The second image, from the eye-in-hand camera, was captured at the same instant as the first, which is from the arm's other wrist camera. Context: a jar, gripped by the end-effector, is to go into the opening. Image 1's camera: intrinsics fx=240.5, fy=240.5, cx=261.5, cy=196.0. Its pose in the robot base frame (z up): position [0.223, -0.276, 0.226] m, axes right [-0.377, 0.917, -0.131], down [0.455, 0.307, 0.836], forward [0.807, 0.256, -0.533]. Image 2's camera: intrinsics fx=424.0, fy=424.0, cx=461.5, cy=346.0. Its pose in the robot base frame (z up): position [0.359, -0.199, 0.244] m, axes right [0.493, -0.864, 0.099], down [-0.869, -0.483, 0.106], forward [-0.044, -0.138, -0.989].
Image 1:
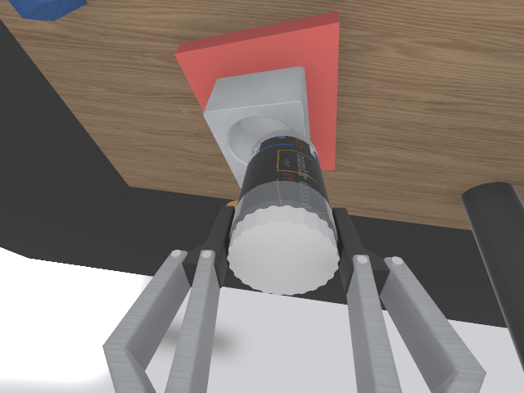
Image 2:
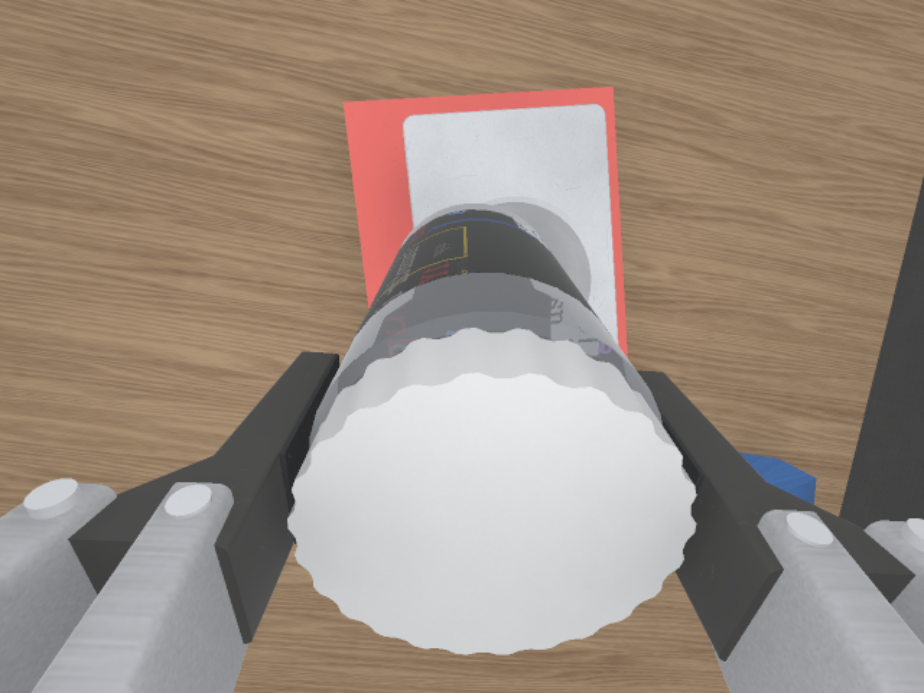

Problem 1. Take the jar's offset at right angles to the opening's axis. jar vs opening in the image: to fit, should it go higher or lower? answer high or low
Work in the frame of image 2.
high
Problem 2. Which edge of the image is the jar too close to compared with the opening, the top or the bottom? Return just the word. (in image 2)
bottom
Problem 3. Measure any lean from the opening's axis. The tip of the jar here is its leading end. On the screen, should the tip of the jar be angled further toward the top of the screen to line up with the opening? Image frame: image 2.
No
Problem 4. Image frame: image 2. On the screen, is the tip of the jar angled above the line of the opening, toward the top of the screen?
Yes
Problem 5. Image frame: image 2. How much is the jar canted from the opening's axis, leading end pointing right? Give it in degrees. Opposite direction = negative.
+5.3
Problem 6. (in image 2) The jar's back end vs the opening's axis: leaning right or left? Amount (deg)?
5.3 deg left
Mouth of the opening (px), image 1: [262, 147]
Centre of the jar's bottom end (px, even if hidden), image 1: [283, 161]
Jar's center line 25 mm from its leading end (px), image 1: [283, 176]
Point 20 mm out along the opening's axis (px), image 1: [260, 162]
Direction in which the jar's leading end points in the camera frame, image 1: [0.08, -0.58, 0.81]
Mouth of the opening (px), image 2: [516, 282]
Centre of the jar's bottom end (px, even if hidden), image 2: [472, 285]
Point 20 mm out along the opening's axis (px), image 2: [528, 280]
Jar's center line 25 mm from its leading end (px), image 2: [474, 310]
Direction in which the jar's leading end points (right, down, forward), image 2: [0.00, -0.46, 0.89]
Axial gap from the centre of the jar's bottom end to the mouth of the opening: 20.1 mm
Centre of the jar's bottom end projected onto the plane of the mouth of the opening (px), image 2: [466, 286]
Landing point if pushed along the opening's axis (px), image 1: [285, 145]
